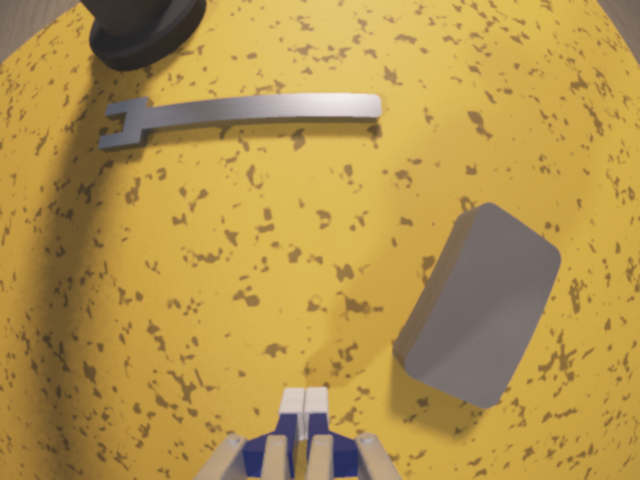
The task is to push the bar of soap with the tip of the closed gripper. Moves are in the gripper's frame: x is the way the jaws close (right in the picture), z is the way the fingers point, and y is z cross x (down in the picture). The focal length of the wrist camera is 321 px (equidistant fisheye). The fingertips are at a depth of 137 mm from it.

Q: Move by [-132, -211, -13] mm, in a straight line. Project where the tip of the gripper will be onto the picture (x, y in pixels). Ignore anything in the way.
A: [80, 29]

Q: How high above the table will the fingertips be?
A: 44 mm

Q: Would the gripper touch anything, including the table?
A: No

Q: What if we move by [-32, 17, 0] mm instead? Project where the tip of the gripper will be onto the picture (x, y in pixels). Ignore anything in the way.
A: [245, 429]

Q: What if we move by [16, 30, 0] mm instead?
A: [341, 450]

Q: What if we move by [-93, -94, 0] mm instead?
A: [115, 212]

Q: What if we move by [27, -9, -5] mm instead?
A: [364, 387]

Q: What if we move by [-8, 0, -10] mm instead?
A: [286, 412]
